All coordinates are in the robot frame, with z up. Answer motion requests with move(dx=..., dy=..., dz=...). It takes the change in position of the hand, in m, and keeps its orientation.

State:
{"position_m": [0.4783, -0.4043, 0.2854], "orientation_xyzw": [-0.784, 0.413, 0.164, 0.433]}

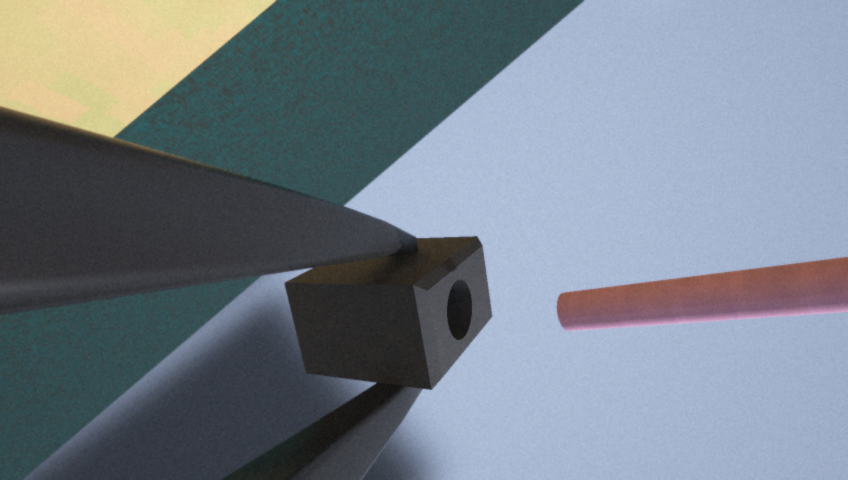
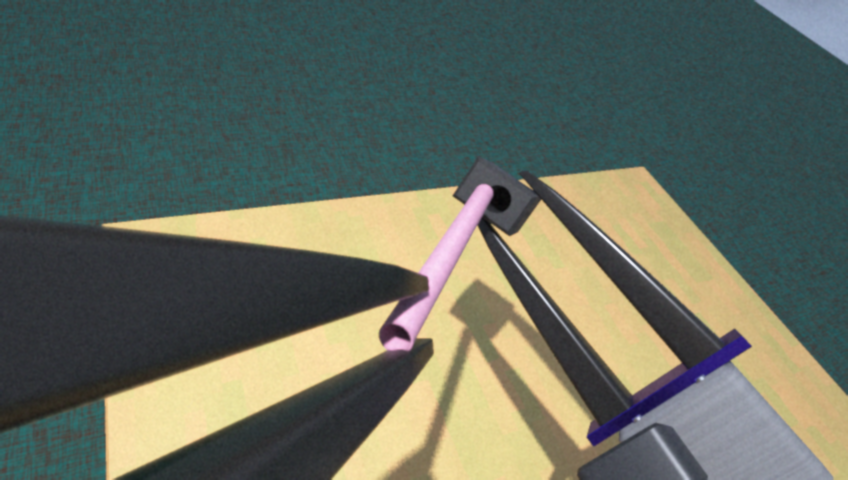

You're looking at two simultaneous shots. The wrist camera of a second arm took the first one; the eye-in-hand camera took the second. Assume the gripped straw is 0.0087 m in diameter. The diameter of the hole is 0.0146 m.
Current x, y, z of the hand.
[0.4783, -0.4043, 0.2854]
